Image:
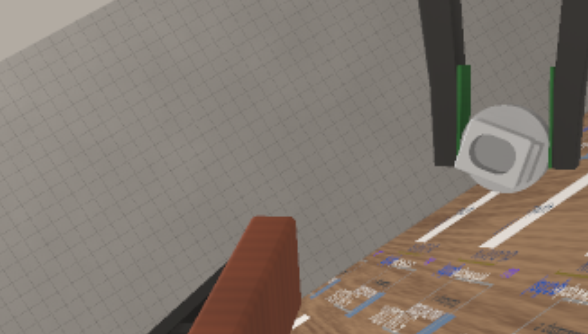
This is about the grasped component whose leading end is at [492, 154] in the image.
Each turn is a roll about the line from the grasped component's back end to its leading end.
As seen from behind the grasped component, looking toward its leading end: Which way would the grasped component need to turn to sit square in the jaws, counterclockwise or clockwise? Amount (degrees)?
clockwise, 19°
